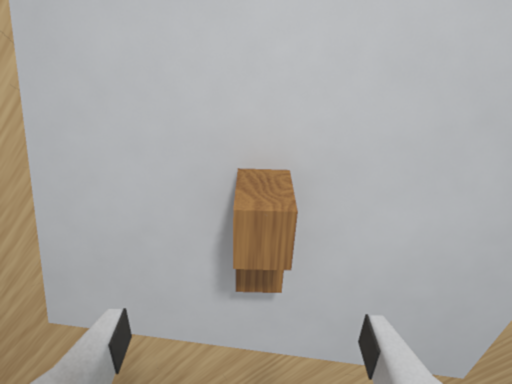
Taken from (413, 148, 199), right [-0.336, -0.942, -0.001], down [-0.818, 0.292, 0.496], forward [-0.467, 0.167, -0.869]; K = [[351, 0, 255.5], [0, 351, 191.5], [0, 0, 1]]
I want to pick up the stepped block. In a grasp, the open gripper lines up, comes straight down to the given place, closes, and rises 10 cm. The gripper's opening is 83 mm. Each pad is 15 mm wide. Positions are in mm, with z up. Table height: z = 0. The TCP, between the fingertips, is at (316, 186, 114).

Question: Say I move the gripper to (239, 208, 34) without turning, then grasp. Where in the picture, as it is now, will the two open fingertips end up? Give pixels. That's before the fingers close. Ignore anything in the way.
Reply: (196, 306) and (320, 309)

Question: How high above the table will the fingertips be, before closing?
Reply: 34 mm

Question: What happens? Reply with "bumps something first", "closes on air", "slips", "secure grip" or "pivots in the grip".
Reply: closes on air

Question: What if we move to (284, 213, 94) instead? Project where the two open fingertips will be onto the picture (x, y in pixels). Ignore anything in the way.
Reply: (127, 345) and (306, 350)

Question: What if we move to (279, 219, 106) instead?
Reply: (113, 379) and (301, 383)

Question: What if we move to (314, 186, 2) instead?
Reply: (186, 180) and (316, 184)

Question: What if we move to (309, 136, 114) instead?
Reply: (271, 302) and (510, 308)

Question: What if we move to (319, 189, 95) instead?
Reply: (135, 280) and (342, 286)

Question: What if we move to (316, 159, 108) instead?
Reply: (203, 291) and (433, 297)

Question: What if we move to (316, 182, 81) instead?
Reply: (162, 259) and (352, 264)
